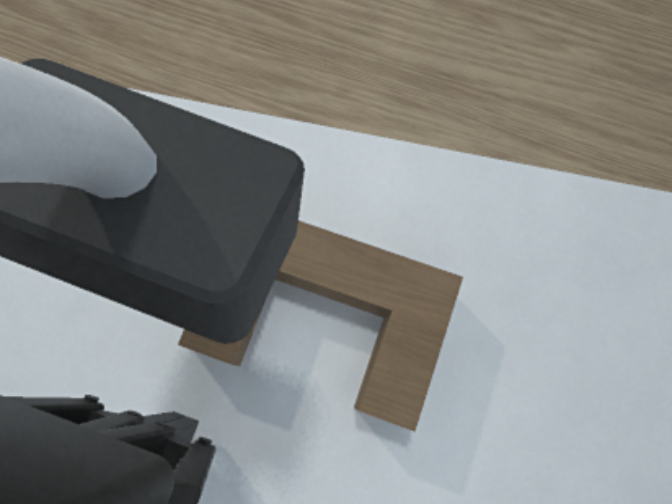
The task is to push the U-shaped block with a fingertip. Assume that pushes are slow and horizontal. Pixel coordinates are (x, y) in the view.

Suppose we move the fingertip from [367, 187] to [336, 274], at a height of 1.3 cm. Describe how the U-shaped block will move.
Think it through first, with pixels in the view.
In the view, it goes mostly down.
The center of mass is at [326, 301].
The push's line passes through the center of mass.
Pushing down, through the center of mass, slides it with almost no turn.
Answer: It slides along with almost no turn.
